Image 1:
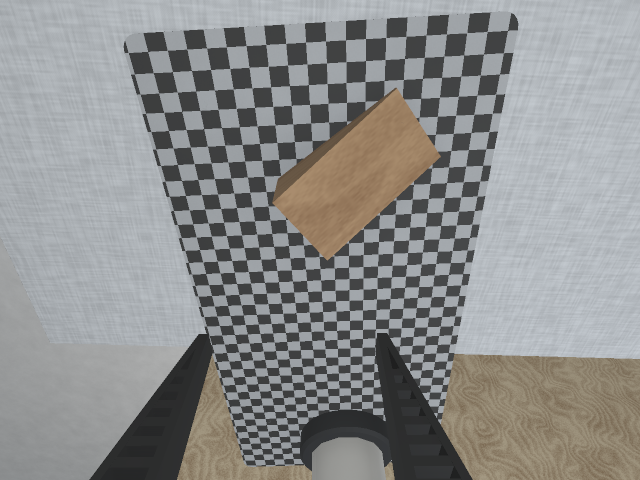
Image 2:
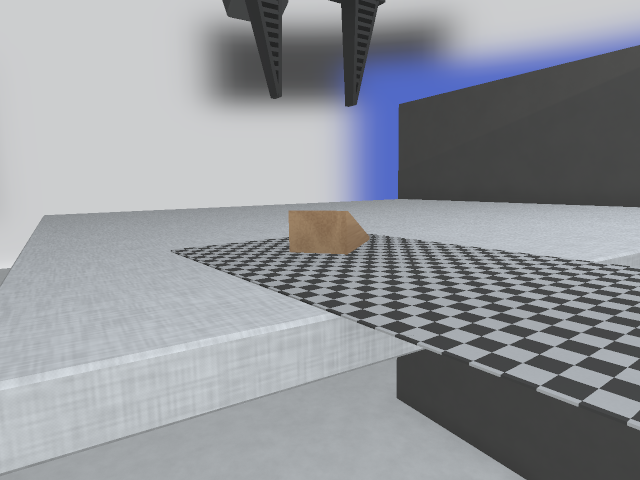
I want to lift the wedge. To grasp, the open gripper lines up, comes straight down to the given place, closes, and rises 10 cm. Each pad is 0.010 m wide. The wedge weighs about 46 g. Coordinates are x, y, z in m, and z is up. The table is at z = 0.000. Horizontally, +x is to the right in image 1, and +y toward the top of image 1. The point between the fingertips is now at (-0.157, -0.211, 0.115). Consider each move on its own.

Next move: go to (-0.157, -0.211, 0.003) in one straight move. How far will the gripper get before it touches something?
About 0.090 m

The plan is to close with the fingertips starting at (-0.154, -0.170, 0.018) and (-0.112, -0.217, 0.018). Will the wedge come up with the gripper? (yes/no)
yes

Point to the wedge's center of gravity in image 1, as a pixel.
(342, 186)

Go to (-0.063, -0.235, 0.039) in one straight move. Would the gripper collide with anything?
No.

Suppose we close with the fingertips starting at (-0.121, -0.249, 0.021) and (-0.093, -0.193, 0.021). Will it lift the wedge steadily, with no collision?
No

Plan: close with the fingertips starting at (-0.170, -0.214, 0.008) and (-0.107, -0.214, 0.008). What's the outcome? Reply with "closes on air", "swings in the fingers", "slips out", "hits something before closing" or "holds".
slips out
